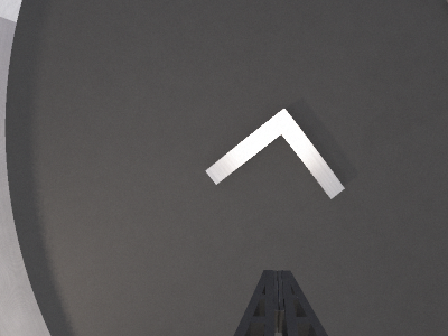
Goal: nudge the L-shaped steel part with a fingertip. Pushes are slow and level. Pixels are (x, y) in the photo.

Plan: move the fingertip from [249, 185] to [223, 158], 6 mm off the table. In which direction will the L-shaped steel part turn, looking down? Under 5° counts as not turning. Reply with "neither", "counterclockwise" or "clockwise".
clockwise
